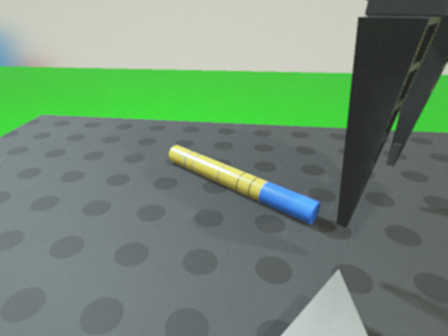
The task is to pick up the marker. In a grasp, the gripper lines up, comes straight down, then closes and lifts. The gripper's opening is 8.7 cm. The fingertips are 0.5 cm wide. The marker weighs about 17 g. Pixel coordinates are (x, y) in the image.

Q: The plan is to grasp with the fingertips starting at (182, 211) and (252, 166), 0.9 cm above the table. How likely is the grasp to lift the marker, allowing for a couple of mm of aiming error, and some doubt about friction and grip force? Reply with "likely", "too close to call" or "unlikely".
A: too close to call
